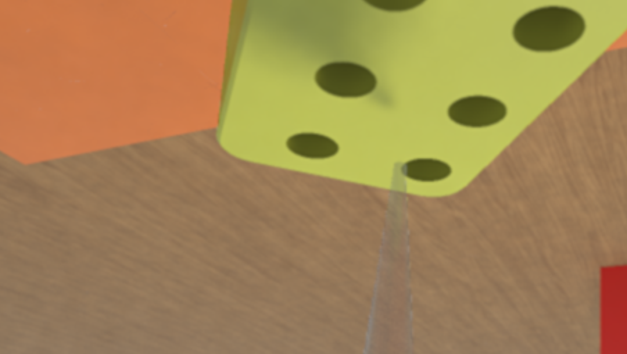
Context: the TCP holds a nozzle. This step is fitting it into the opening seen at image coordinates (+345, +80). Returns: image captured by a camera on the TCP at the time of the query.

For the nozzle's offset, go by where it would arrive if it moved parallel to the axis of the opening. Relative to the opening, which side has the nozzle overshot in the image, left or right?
Right
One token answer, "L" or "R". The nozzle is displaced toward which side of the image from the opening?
R
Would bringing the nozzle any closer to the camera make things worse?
No
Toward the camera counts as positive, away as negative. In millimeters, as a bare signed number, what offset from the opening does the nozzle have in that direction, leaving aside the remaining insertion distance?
-11
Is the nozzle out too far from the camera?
Yes
